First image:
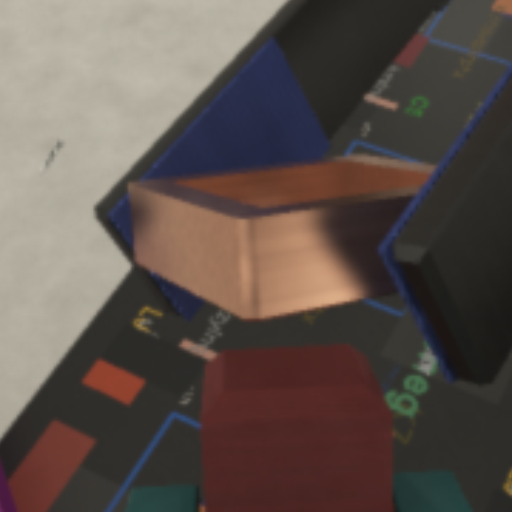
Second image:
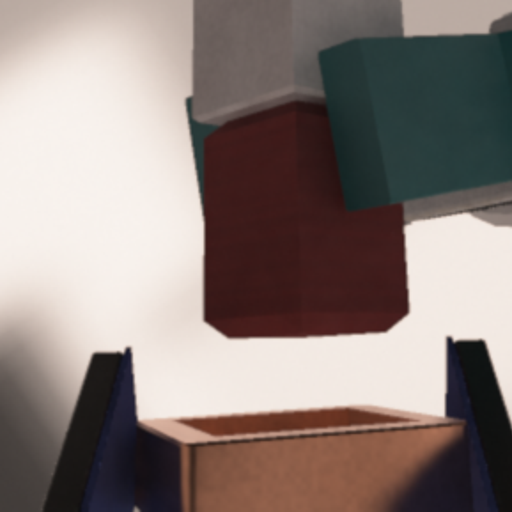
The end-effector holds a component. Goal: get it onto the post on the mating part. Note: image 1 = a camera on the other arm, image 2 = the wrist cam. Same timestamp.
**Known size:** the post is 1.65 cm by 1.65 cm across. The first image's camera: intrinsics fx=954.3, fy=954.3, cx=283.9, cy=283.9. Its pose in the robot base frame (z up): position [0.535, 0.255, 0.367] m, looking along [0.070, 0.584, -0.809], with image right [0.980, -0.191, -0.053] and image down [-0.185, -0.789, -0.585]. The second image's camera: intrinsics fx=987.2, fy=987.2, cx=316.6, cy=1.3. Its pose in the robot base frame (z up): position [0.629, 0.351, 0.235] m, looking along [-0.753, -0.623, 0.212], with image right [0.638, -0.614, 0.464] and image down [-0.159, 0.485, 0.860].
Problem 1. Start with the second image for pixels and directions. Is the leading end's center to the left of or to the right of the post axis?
left
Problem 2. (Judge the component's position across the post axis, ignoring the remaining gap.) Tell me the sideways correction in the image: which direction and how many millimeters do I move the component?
Right, 2 mm
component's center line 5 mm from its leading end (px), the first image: (312, 215)
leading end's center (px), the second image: (290, 420)
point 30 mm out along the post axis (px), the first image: (278, 34)
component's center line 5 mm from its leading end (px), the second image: (291, 473)
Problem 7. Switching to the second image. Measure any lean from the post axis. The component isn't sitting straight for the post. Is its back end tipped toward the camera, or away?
Away
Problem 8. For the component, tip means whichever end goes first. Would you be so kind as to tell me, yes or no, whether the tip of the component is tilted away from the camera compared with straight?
No
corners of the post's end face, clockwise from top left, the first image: (223, 350), (348, 344), (365, 384), (222, 391)
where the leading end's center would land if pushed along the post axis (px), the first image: (317, 347)
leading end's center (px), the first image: (315, 265)
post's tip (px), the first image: (290, 366)
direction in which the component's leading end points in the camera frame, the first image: [0.06, 0.97, 0.25]
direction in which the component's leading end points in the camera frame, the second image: [-0.04, -0.95, 0.31]
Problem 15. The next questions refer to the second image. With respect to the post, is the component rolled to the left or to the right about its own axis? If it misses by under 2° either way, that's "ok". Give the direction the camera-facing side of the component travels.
left
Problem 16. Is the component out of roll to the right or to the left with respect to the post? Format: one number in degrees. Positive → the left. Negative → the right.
24.3
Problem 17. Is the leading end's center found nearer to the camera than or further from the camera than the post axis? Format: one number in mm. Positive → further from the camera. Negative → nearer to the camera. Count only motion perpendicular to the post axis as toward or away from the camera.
-6
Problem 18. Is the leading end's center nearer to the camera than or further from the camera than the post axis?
nearer
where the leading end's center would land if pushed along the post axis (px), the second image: (288, 335)
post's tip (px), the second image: (307, 336)
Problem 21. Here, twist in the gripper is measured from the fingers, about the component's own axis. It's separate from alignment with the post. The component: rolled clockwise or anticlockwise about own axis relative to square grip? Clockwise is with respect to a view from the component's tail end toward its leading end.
clockwise
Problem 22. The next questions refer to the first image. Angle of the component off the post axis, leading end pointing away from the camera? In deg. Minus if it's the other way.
1.6
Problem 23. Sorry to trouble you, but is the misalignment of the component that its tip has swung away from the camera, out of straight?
Yes
